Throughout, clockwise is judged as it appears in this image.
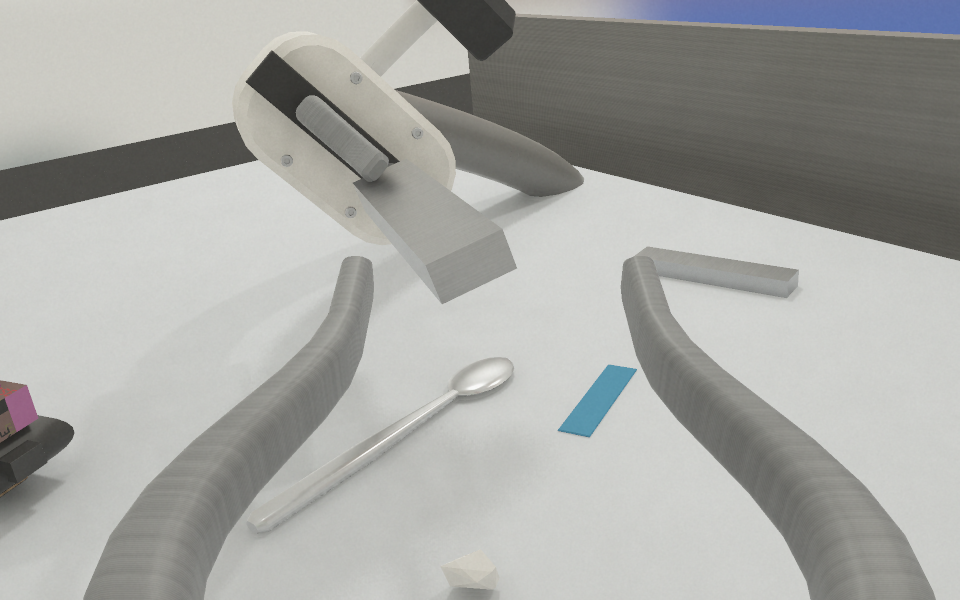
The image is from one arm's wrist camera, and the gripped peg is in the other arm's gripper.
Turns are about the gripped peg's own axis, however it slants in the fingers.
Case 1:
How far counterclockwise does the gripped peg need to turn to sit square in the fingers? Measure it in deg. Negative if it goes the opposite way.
26
